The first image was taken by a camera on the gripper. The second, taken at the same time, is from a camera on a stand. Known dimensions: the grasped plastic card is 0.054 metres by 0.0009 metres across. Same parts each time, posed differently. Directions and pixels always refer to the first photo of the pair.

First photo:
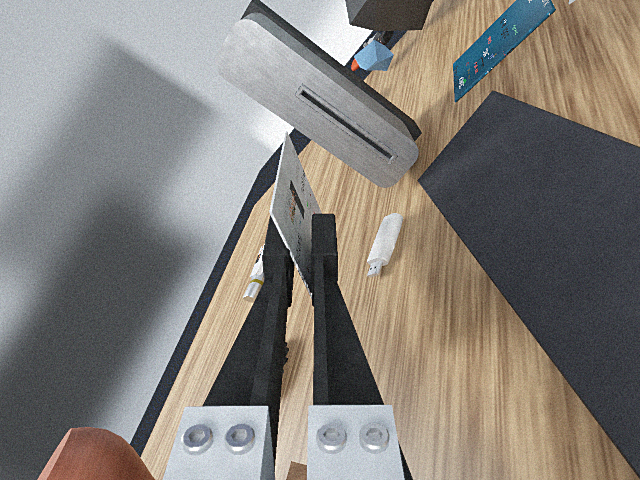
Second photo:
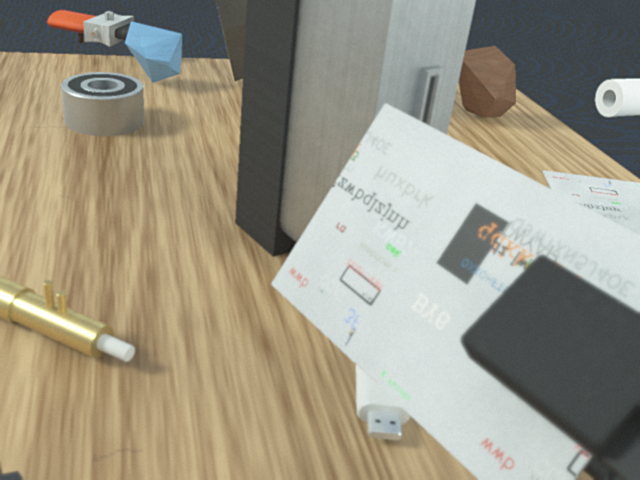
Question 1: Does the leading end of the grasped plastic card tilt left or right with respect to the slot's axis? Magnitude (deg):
0°
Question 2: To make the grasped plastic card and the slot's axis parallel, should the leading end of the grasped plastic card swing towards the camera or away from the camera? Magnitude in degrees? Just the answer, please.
0°
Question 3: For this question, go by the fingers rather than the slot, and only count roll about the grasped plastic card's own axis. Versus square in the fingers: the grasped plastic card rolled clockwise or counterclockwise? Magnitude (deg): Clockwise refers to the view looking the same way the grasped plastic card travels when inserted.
Counterclockwise, 20°
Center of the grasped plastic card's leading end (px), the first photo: (306, 179)
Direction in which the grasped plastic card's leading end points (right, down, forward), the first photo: [0.00, -0.51, 0.86]
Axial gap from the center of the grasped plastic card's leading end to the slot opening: 0.0027 m

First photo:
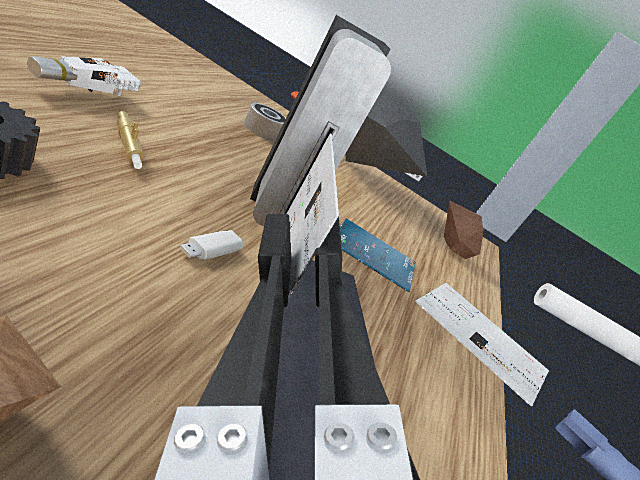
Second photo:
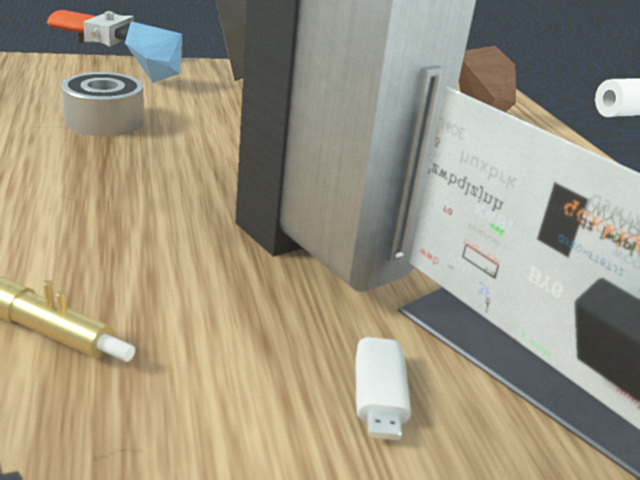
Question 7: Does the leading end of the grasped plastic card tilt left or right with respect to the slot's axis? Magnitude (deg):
0°
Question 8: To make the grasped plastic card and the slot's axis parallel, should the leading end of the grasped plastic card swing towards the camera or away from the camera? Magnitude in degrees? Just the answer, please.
0°
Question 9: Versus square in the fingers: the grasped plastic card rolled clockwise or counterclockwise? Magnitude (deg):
Clockwise, 28°
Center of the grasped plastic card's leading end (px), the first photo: (306, 179)
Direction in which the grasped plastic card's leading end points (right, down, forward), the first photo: [0.00, -0.51, 0.86]
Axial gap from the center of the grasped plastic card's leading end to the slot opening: 0.0048 m

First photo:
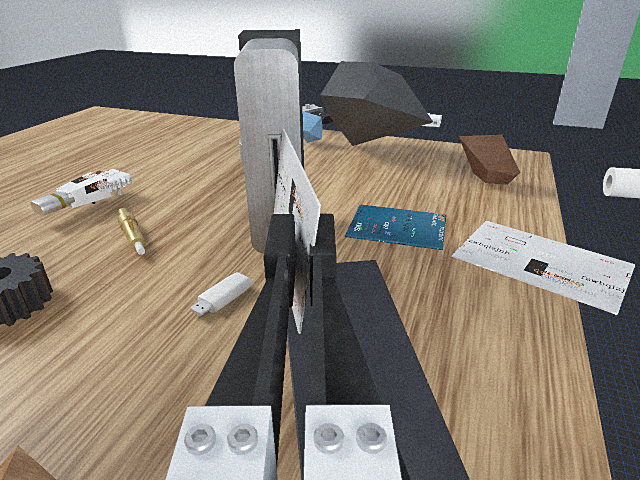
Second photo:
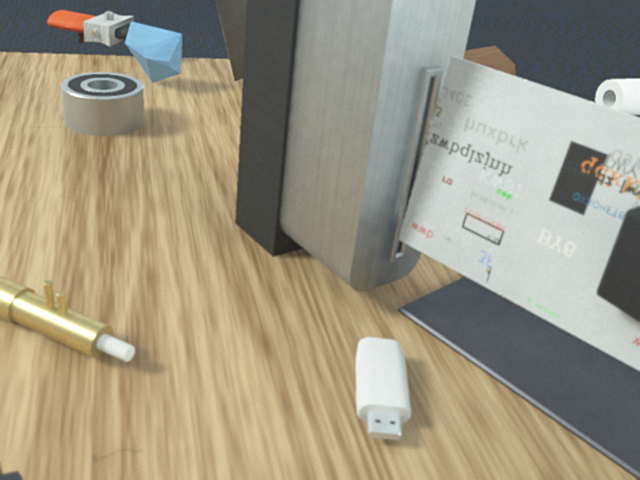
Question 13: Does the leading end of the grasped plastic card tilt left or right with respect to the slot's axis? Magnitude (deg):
Left, 9°
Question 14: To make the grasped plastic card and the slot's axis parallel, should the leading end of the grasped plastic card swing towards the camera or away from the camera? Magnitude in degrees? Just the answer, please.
Towards, 1°
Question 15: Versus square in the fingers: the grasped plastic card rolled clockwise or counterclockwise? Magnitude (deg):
Clockwise, 9°
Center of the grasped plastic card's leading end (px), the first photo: (277, 180)
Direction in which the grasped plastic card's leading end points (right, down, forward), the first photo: [-0.21, -0.50, 0.84]
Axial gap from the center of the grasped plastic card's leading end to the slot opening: 0.0009 m

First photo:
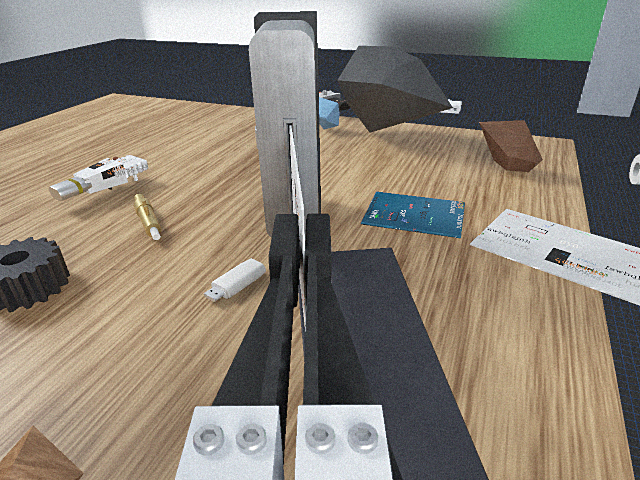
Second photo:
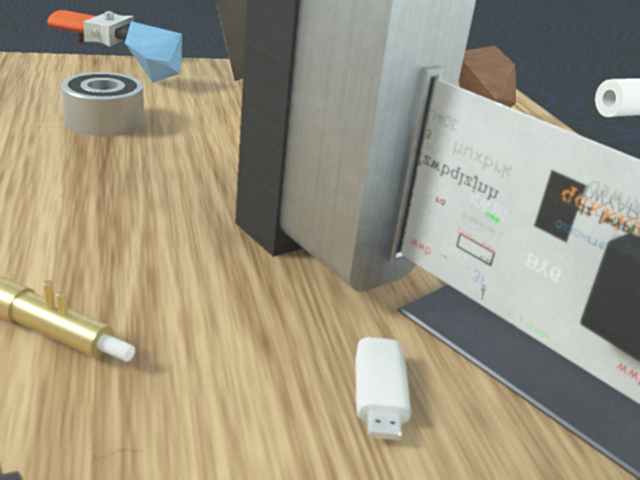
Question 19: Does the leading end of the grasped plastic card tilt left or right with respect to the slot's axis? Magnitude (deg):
Left, 6°
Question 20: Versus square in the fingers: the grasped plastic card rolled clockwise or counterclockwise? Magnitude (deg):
0°
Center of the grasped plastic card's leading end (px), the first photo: (292, 177)
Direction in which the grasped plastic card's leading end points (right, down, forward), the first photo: [-0.10, -0.53, 0.84]
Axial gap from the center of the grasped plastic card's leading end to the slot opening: 0.0007 m

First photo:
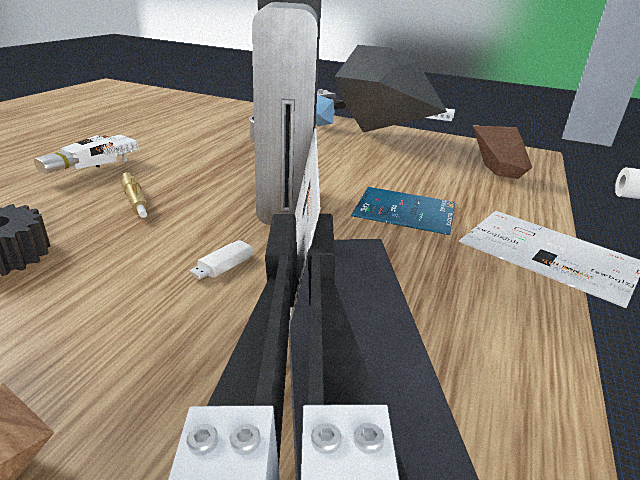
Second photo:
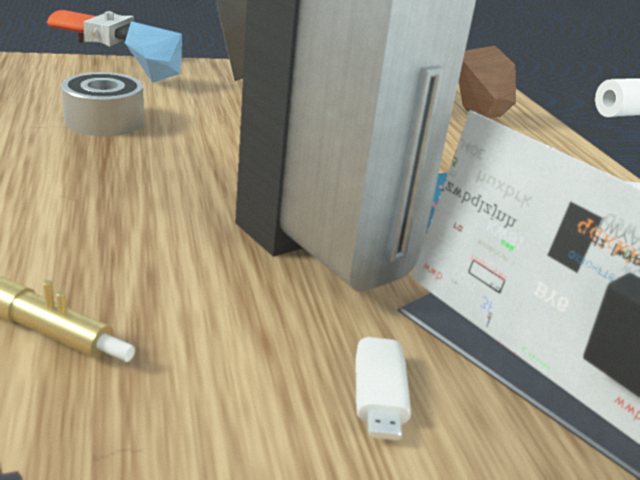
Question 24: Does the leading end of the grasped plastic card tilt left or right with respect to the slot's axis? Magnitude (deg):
Left, 1°
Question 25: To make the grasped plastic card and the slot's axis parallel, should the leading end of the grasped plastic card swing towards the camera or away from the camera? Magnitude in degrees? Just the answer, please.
0°
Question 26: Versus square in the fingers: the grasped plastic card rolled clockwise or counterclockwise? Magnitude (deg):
Clockwise, 14°
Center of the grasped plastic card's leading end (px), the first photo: (303, 179)
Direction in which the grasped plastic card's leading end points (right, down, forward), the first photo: [-0.02, -0.51, 0.86]
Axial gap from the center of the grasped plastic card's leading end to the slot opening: 0.0029 m
